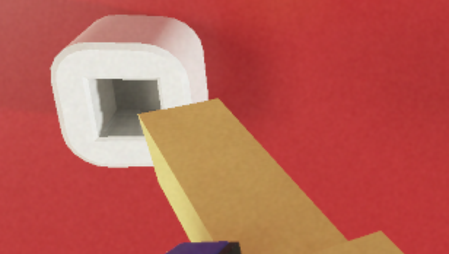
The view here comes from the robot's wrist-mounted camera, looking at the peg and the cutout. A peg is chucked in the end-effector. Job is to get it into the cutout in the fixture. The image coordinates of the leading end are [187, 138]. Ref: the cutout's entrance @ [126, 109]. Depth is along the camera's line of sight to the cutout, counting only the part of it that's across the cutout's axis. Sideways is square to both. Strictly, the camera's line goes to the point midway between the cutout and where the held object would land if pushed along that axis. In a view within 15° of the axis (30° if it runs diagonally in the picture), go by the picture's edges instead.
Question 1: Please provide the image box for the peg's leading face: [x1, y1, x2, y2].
[144, 102, 226, 174]

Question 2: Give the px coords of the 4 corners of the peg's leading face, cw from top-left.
[144, 116], [212, 102], [226, 158], [161, 174]

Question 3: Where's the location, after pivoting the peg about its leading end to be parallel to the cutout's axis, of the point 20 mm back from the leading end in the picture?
[170, 186]

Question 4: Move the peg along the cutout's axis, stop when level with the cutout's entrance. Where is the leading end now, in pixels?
[207, 81]

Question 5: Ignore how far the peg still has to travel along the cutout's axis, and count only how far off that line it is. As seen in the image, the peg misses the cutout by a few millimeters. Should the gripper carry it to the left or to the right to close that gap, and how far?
To the left, 10.9 mm

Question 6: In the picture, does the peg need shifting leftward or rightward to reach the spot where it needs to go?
It needs shifting leftward.

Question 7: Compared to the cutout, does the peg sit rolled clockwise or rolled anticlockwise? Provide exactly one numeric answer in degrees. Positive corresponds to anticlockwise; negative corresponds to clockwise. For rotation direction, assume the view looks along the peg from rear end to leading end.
+7

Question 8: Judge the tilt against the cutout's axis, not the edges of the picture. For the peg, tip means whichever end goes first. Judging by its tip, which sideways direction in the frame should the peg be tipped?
Right

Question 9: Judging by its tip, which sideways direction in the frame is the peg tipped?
Left

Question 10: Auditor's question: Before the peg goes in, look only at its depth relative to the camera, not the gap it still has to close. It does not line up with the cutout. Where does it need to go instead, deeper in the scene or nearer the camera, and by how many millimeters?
Deeper in the scene, 13.0 mm

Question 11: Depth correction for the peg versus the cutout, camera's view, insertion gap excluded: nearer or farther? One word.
farther

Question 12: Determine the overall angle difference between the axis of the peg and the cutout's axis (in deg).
18°
